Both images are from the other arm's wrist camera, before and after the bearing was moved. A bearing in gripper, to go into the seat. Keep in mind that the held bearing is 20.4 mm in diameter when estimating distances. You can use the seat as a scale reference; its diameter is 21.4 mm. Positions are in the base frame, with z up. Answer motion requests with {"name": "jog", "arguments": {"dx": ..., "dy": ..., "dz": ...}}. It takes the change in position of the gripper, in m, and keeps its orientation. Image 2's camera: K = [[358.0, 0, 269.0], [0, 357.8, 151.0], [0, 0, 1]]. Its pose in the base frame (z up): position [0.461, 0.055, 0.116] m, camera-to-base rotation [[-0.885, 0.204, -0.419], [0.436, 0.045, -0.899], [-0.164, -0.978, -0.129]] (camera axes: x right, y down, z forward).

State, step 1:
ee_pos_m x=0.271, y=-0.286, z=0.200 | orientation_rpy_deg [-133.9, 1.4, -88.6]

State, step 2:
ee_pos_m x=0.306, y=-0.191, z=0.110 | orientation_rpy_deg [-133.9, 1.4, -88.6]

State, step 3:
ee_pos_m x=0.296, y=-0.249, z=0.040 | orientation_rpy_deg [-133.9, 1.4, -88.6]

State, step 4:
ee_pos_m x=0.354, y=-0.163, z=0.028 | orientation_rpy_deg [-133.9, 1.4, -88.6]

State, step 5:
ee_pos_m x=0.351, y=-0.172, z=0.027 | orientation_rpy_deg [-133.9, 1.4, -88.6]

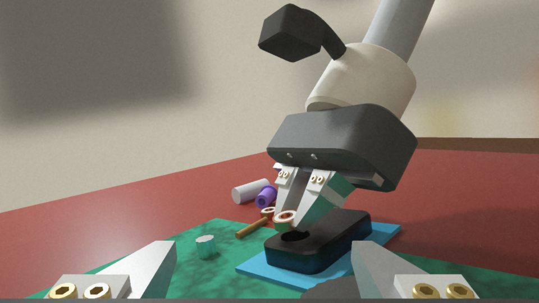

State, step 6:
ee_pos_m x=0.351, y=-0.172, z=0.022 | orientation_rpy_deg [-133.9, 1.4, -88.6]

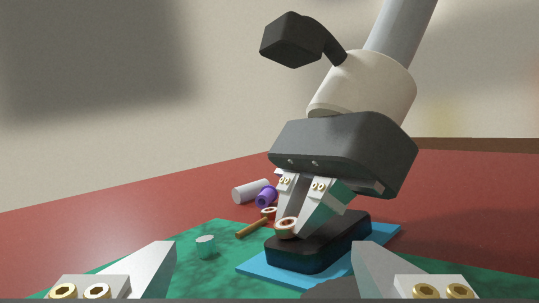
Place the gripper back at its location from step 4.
{"name": "jog", "arguments": {"dx": 0.003, "dy": 0.009, "dz": 0.006}}

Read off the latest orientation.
[-133.9, 1.4, -88.6]
